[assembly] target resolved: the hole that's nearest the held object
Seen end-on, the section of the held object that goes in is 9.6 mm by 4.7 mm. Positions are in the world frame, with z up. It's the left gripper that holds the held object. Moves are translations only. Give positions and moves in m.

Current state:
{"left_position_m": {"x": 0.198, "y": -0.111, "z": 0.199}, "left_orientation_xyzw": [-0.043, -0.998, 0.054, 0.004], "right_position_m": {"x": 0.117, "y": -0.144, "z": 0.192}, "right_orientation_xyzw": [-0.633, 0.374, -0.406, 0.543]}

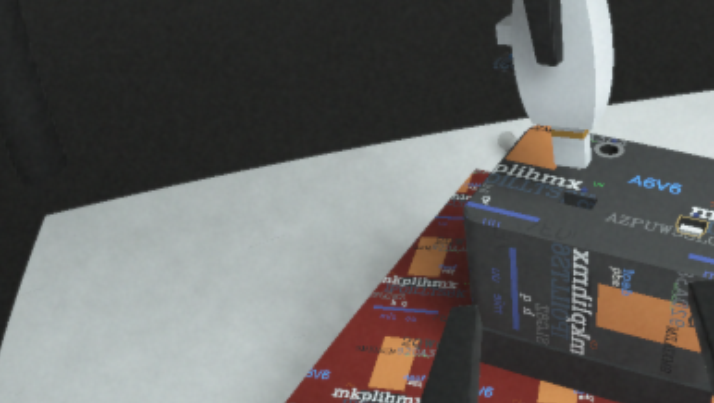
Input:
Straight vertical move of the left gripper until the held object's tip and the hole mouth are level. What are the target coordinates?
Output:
{"x": 0.198, "y": -0.111, "z": 0.184}

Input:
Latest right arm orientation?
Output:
[-0.633, 0.374, -0.406, 0.543]

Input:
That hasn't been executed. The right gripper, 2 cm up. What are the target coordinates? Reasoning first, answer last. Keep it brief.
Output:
Now at {"x": 0.117, "y": -0.144, "z": 0.192}
Move by {"x": 0.000, "y": 0.000, "z": 0.020}
x: 0.117 + 0.000 = 0.117
y: -0.144 + 0.000 = -0.144
z: 0.192 + 0.020 = 0.212
Final answer: {"x": 0.117, "y": -0.144, "z": 0.212}
